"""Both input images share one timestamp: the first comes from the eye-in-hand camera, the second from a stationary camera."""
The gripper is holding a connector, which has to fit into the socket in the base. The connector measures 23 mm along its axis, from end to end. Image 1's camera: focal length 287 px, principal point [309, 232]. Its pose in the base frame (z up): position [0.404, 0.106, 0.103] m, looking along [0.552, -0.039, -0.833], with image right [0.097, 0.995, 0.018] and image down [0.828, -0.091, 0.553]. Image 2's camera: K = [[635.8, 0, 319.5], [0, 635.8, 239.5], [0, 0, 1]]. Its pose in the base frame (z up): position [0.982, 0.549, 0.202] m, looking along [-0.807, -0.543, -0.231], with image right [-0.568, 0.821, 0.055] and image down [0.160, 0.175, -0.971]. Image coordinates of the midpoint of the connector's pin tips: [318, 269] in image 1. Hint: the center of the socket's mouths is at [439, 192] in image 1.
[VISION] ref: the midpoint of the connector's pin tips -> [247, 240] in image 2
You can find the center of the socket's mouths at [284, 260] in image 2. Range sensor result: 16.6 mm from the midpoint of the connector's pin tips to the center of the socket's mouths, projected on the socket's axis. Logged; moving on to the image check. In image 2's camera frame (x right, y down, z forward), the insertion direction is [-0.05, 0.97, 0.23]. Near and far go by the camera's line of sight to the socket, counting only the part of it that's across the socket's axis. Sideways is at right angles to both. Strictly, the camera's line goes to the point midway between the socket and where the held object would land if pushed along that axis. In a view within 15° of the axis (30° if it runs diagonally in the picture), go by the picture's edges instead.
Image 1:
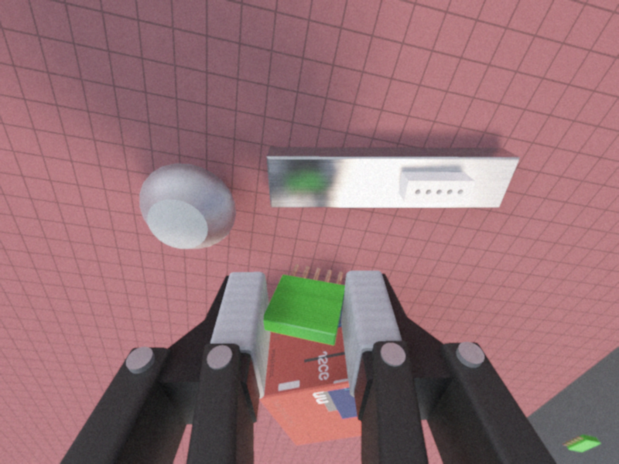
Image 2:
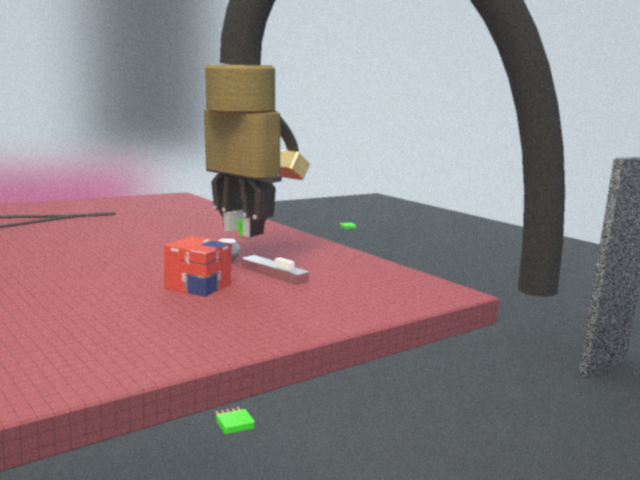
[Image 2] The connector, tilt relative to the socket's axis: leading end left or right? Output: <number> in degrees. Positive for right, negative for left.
12
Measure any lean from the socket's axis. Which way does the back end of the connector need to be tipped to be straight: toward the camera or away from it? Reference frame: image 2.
The back end needs to be tipped toward the camera.
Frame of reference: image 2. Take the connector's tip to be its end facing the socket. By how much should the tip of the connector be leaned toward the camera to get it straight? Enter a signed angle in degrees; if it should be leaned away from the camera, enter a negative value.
-10°
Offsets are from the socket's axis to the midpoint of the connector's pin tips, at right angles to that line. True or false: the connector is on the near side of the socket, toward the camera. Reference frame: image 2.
False
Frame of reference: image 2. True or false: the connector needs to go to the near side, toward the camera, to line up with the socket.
True
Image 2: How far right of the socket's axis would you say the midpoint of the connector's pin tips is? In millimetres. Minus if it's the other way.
-41.0
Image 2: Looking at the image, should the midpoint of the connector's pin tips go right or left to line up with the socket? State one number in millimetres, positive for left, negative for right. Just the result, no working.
-41.0
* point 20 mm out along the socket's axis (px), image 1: [468, 224]
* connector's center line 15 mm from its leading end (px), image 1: [306, 306]
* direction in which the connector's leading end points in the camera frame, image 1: [0.25, -0.56, 0.79]
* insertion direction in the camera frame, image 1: [-0.02, -0.55, 0.83]
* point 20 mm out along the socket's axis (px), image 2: [285, 242]
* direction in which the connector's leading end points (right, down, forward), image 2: [0.17, 0.98, 0.08]
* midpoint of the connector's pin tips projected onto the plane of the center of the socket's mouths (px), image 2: [247, 255]
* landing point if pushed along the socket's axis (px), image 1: [316, 238]
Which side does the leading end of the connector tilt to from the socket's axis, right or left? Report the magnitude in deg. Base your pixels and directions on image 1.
15 degrees right
